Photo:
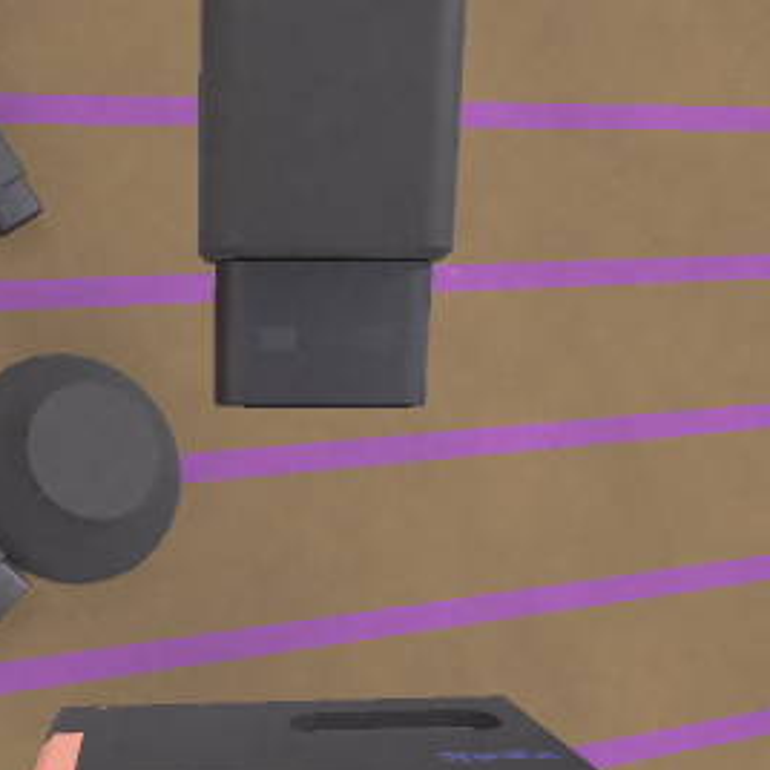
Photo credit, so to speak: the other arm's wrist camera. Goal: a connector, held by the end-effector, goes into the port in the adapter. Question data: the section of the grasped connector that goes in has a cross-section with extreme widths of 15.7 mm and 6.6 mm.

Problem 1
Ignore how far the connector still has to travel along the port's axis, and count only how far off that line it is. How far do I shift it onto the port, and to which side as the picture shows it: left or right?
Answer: 6 mm to the right
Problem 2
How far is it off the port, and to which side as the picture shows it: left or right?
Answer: 6 mm to the left
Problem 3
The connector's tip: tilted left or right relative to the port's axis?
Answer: left
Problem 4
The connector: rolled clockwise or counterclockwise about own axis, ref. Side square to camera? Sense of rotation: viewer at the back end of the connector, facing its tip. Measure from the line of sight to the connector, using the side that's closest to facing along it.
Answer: counterclockwise
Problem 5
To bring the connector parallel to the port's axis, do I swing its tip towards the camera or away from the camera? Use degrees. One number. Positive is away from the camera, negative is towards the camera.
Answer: -2.4
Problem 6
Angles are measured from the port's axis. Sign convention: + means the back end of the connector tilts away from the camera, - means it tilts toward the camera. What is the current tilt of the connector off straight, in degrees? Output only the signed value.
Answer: -2.4
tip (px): (318, 405)
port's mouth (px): (394, 721)
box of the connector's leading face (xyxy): [212, 404, 431, 407]
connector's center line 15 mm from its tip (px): (324, 193)
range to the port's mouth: 10.3 cm
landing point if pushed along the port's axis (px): (318, 720)
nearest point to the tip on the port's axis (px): (398, 403)
